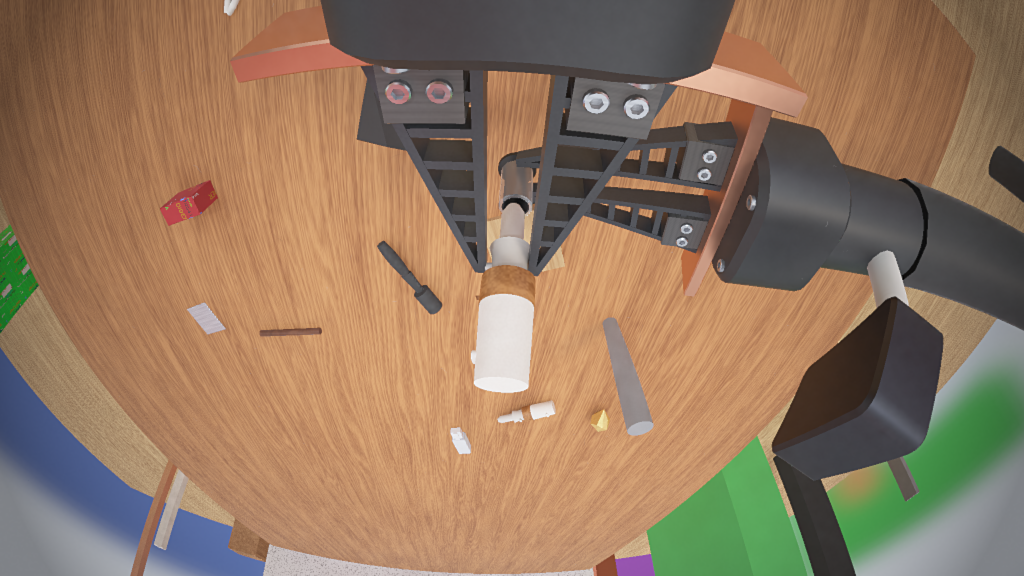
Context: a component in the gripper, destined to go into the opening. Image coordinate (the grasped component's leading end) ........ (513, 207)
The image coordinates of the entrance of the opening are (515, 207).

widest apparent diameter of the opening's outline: 26 px
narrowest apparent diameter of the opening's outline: 18 px
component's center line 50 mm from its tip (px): (504, 339)
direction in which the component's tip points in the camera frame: [0.06, -0.86, 0.50]
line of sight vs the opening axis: 45 degrees
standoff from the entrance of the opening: 2 mm
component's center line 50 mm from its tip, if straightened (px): (507, 334)
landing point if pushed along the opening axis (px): (514, 204)

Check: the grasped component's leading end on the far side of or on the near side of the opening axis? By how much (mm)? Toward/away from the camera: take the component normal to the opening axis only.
near side, 1 mm

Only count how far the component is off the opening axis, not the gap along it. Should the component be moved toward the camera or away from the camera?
away from the camera

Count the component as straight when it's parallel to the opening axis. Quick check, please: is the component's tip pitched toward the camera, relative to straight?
Yes

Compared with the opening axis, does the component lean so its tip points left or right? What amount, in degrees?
right, 1 degree
